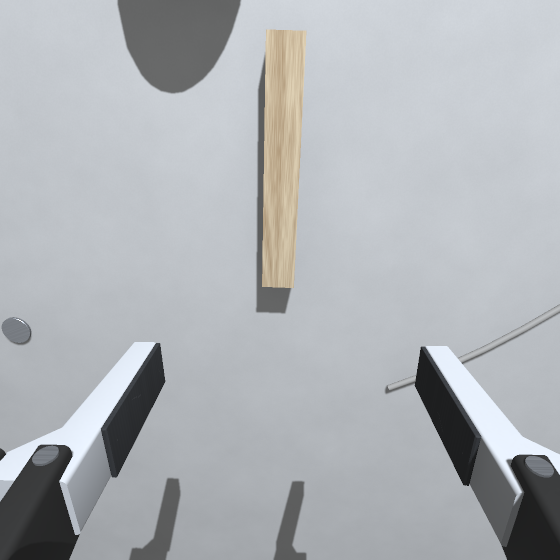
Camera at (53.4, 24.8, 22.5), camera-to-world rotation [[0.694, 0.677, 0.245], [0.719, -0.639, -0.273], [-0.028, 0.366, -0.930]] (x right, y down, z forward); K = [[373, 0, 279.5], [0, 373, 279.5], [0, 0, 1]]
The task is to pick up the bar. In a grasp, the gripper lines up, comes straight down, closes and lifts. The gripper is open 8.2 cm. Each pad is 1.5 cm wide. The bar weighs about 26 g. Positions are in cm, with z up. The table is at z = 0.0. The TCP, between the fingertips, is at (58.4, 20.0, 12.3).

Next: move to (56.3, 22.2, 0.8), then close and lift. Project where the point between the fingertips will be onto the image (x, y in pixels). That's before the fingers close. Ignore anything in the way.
(292, 205)

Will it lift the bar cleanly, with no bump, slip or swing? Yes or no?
Yes
